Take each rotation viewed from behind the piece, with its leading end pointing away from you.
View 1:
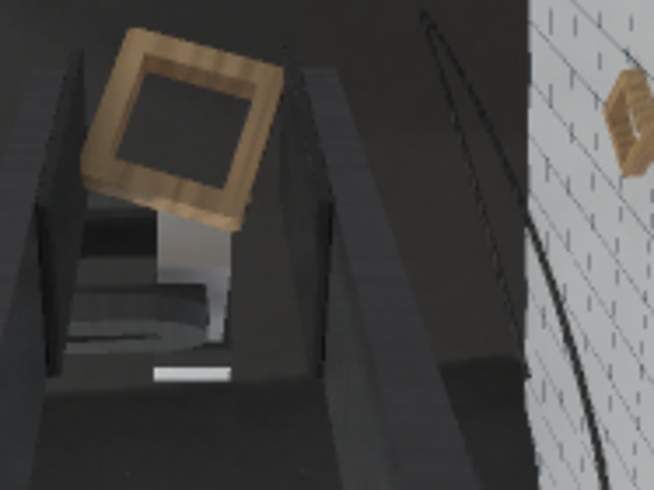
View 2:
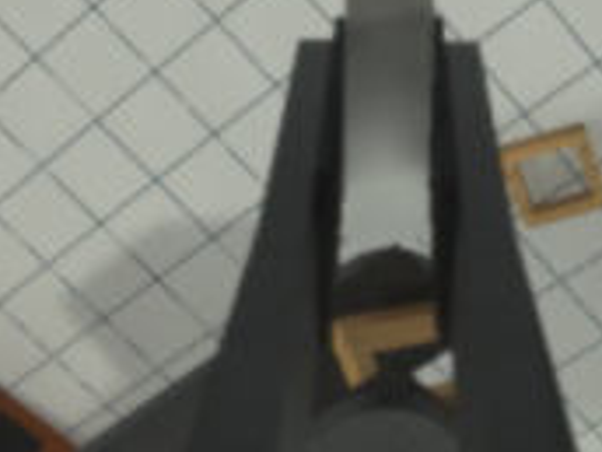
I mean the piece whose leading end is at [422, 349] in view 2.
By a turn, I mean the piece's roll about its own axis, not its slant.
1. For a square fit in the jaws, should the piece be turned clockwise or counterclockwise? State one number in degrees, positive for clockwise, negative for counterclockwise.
-18
